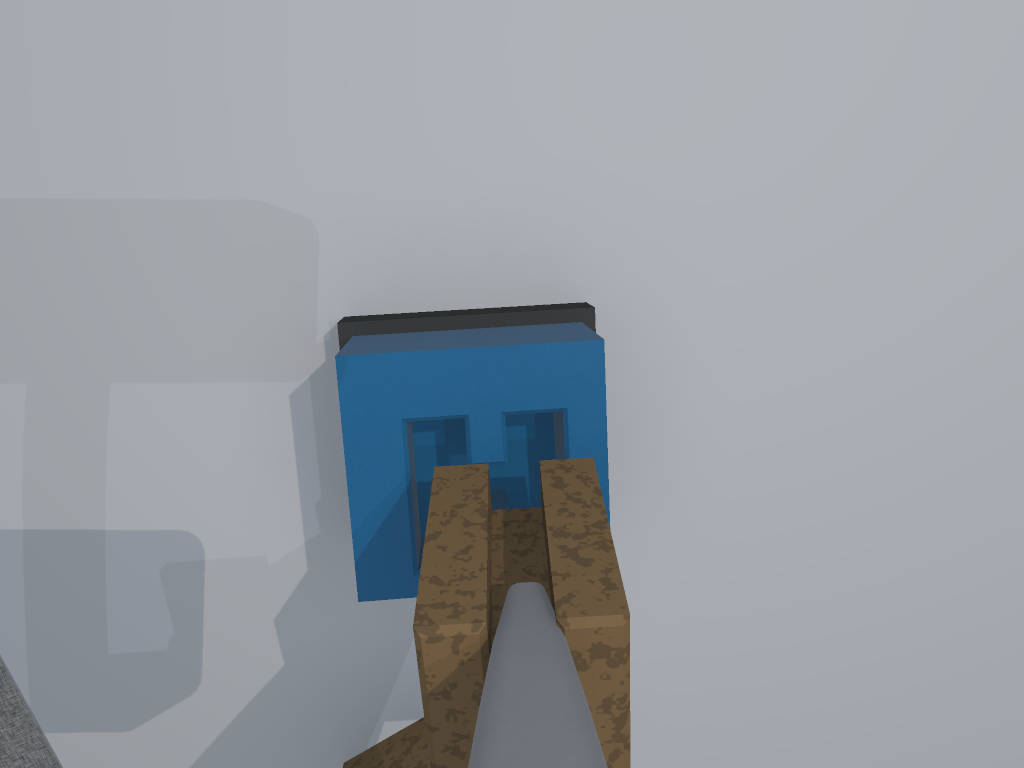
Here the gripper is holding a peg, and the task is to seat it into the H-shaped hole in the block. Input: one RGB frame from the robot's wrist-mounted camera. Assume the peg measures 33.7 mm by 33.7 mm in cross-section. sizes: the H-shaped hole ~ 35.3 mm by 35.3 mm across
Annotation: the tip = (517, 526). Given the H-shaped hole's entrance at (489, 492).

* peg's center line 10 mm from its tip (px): (519, 552)
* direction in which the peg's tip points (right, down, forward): [-0.02, -0.39, 0.92]
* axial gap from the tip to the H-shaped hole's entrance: 8 mm
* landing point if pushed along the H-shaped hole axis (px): (515, 514)
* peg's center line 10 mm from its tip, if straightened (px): (521, 543)
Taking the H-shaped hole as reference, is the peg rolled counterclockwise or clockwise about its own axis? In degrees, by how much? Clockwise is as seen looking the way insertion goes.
1° counterclockwise
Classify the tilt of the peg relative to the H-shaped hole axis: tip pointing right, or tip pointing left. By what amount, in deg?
5° right
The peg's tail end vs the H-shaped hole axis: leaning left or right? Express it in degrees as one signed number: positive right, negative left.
-5
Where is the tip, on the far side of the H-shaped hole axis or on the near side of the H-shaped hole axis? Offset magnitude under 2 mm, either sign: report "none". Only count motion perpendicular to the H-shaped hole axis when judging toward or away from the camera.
far side
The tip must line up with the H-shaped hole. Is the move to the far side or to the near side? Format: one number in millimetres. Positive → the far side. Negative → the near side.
-6
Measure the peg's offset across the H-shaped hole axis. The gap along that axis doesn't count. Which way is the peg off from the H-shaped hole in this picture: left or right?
right
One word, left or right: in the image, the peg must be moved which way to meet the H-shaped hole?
left
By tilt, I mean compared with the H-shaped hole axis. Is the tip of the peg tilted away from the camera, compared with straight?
No
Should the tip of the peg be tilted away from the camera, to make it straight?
Yes
